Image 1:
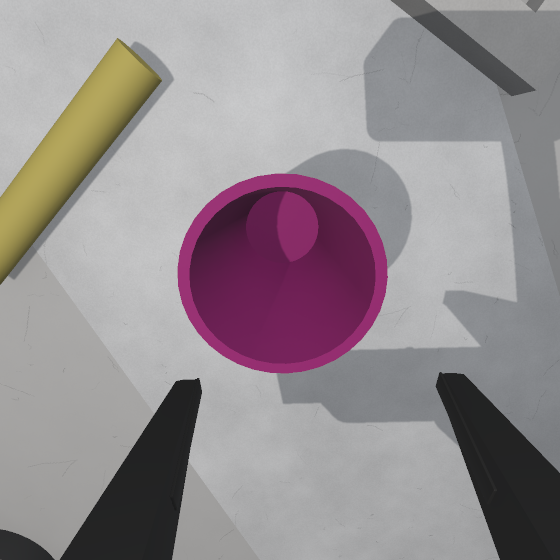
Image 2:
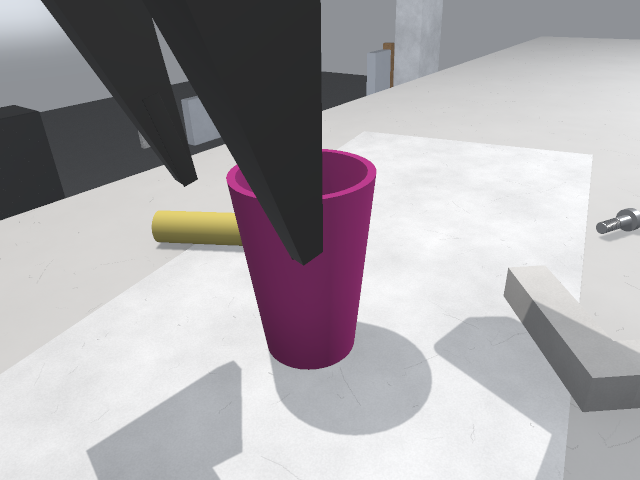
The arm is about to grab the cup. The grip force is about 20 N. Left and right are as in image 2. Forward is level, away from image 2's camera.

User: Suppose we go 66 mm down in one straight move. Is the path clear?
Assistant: Yes
